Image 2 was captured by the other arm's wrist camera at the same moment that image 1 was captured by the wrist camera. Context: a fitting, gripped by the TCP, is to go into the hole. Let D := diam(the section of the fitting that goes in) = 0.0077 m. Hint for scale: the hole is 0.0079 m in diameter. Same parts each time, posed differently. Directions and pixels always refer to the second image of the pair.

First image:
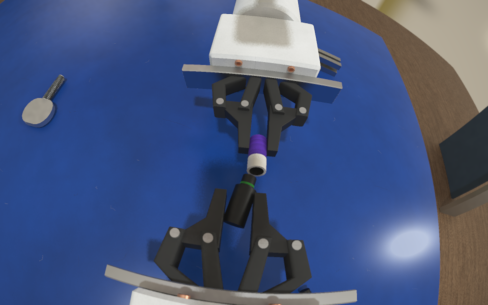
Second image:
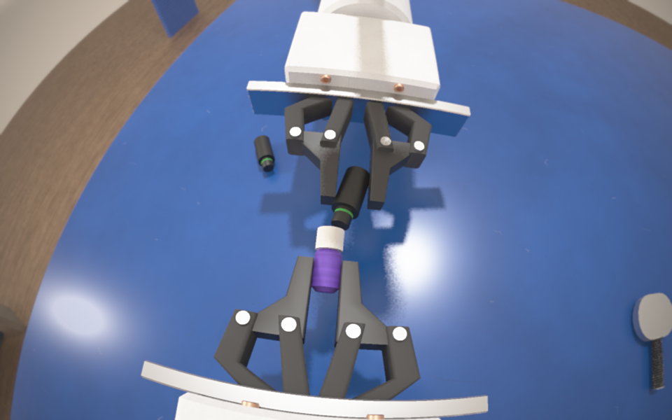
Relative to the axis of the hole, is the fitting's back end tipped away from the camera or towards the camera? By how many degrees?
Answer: Away, 12°

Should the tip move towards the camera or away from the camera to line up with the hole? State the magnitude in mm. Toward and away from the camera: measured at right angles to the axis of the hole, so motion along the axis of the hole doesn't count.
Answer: Towards, 1.8 mm

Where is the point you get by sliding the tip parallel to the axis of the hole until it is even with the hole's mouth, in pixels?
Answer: [339, 232]

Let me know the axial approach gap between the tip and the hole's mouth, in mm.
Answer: 2.8 mm

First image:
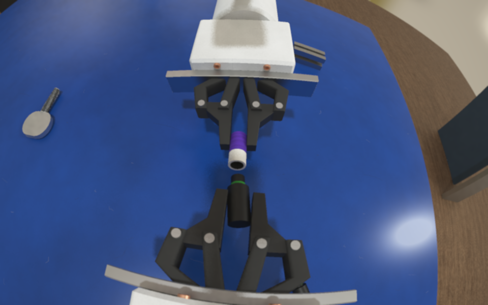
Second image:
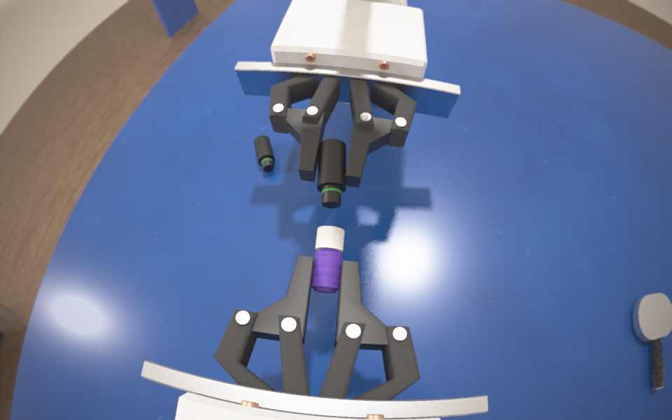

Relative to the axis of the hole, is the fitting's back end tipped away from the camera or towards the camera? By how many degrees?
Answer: Away, 1°

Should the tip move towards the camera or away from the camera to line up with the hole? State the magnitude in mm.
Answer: Away, 2.3 mm

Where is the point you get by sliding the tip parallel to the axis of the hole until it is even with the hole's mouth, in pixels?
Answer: [328, 228]

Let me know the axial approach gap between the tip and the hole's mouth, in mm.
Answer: 9.4 mm

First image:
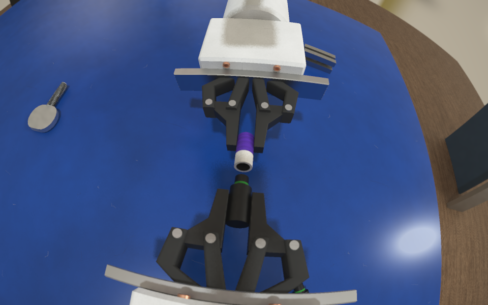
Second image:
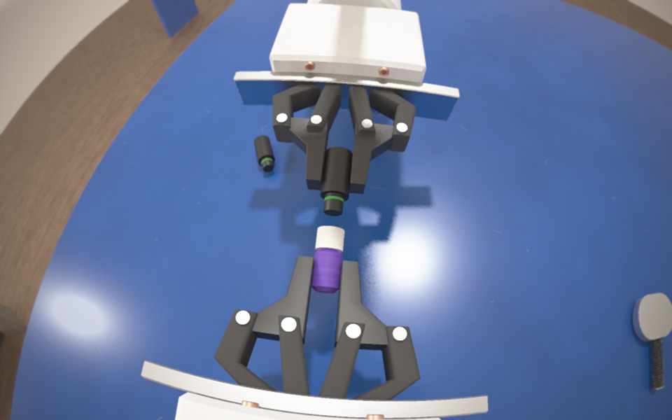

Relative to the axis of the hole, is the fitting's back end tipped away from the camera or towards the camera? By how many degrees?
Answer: 0°

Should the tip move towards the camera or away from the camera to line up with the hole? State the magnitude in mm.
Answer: 0.0 mm

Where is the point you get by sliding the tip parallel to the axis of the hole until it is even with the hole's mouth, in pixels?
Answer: [331, 230]

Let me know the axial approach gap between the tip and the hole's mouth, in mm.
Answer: 7.1 mm
